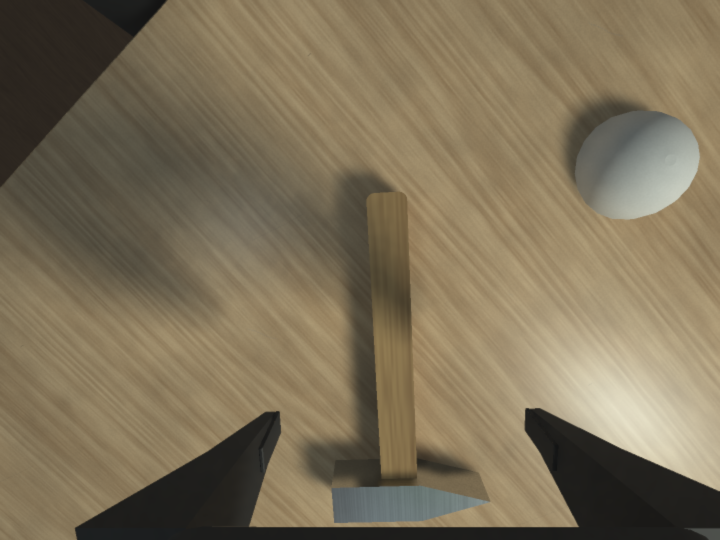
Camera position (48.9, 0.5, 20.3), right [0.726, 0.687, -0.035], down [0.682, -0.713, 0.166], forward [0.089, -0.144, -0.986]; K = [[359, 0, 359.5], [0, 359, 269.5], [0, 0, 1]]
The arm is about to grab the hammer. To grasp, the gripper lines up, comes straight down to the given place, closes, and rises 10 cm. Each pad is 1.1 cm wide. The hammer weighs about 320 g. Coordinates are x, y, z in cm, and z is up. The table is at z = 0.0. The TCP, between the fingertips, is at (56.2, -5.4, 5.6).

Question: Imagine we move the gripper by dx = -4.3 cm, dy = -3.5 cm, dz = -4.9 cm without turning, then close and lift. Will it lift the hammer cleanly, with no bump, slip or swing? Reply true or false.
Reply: false

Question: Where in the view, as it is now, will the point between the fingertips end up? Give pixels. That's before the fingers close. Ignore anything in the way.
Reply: (299, 363)

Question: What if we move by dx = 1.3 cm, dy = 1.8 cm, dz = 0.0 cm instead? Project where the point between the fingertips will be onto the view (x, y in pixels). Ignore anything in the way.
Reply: (450, 412)

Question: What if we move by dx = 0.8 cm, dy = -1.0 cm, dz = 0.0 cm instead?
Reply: (398, 446)

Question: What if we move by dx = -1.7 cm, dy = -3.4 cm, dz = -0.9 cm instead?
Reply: (323, 433)

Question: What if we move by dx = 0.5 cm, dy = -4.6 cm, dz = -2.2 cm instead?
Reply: (343, 458)
